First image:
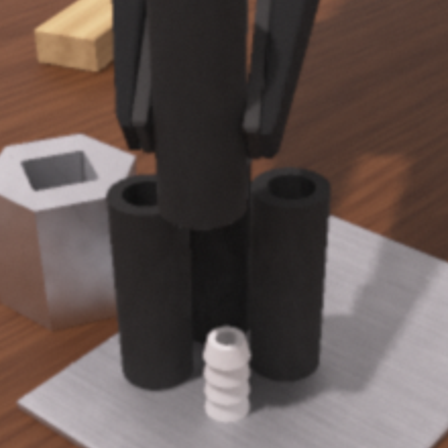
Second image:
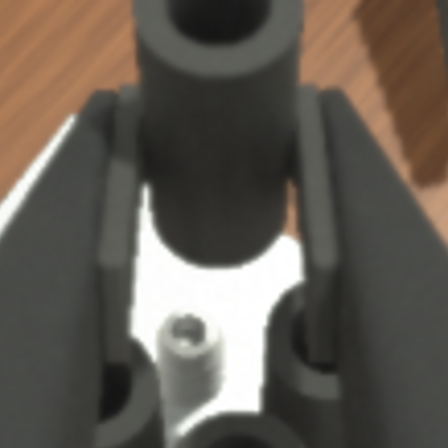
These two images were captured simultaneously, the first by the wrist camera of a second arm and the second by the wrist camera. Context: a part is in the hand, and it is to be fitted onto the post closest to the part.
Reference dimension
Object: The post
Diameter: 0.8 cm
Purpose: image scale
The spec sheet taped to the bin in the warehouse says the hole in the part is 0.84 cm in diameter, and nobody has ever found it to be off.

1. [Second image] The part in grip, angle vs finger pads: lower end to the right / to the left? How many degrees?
0°

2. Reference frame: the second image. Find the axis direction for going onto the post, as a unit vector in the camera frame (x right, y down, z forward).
[-0.02, 0.60, 0.80]

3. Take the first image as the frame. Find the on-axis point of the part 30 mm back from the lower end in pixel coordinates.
(197, 13)

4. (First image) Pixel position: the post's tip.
(226, 338)

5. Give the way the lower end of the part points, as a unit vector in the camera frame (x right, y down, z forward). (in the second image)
[-0.02, 0.60, 0.80]

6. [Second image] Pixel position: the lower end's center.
(218, 209)

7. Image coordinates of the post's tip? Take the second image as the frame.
(189, 330)

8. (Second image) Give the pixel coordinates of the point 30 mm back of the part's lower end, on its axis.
(218, 52)

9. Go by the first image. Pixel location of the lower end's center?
(202, 207)

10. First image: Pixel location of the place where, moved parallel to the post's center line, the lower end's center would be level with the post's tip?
(205, 345)

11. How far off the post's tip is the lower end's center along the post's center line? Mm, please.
26.9 mm

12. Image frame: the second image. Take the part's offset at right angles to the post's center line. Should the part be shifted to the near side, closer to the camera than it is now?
Yes

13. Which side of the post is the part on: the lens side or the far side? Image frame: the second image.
the far side

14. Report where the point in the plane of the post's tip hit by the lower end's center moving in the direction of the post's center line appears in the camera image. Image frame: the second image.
(219, 311)

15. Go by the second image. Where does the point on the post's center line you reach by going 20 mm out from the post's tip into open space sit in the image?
(186, 259)

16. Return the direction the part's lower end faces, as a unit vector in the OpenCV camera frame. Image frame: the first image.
[0.00, 0.79, 0.61]

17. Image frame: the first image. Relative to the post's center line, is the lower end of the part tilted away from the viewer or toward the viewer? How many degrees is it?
0°

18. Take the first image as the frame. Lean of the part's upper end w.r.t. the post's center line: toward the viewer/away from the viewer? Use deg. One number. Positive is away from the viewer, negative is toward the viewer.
0

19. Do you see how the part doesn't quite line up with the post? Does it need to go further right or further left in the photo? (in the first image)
It needs to go further right.
